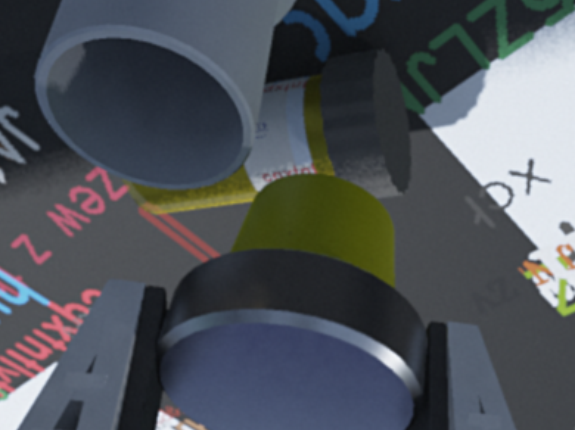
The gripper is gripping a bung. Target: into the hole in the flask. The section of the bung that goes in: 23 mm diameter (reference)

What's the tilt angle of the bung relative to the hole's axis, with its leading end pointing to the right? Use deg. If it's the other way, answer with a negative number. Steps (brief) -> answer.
Leading end at [322, 228]
20 mm back along its center line: [298, 345]
If it were straight, that would be at [309, 351]
The difference has a component of 12.1 px to the left
At about 7.98 px/mm, that's 12.1 / 7.98 = 1.5 mm
Its back end leans asin(1.5 / 20) = 4° that way, so its leading end points to the right
Final answer: 4
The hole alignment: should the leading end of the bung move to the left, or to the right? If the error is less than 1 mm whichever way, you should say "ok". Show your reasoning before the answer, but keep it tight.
Leading end at [322, 228], hole at [147, 118]
Gap along the axis ≈ 3.4 mm
Pushed straight in, it lands at [324, 209]
Its miss has a component of 189.1 px to the right
Scale that way ≈ 7.84 px/mm
Offset = 189.1 / 7.84 = 24.1 mm
Final answer: left
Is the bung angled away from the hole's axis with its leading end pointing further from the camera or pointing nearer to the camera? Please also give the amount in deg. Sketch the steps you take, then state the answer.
If it were straight, the bung would be seen about 51° from end-on
It's seen about 48° from end-on
Its back end leans 51 - 48 = 3° nearer to the camera, so its leading end points further from the camera
Final answer: 3° further
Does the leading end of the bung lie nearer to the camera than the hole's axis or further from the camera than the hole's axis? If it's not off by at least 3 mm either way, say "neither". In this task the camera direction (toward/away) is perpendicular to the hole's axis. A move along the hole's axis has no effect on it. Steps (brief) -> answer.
Leading end at [322, 228], hole at [147, 118]
Gap along the axis ≈ 3.4 mm
Pushed straight in, it lands at [324, 209]
Its miss has a component of 47.7 px further from the camera
Scale that way ≈ 5.2 px/mm
Offset = 47.7 / 5.2 = 9.2 mm
Final answer: further
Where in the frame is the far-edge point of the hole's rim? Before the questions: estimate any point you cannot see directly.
[146, 181]
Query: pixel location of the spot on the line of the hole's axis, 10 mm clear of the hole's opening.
[131, 179]
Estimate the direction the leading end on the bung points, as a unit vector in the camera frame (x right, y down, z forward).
[0.08, -0.84, 0.54]
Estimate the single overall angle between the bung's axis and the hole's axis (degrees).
5
